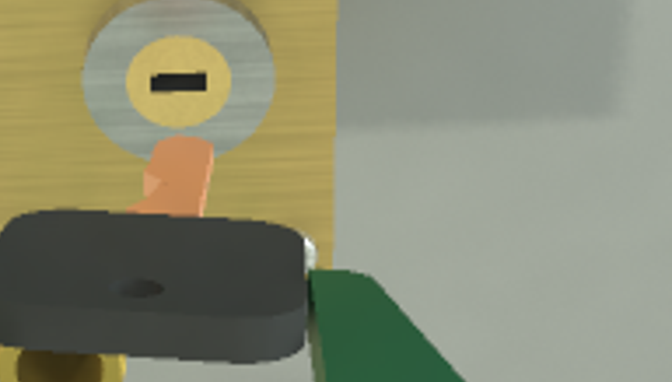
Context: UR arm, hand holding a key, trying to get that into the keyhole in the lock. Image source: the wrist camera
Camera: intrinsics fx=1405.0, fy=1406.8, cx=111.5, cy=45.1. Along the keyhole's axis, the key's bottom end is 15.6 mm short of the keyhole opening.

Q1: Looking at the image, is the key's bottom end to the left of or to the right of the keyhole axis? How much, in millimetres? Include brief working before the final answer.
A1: Tip at (185, 145), keyhole at (178, 82)
Gap along the axis ≈ 15.6 mm
Pushed straight in, it lands at (180, 75)
Its miss has a component of 2.7 px right
Scale that way ≈ 8.55 px/mm
Offset = 2.7 / 8.55 = 0.3 mm
Final answer: 0.3 mm right
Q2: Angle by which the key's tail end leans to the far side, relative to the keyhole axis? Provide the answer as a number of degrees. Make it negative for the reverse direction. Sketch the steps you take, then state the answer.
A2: If it were straight, the key would be seen about 32° from end-on
It's seen about 13° from end-on
Its tail end leans 32 - 13 = 19° to the near side, so its tip points to the far side
Final answer: -19
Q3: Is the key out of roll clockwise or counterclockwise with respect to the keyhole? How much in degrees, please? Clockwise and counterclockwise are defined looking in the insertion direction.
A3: 4° clockwise
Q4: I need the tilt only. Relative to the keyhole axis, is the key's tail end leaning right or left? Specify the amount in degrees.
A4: 5° left
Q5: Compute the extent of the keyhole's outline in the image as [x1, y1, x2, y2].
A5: [150, 72, 206, 92]
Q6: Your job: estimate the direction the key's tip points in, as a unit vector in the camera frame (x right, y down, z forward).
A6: [0.12, -0.15, 0.98]
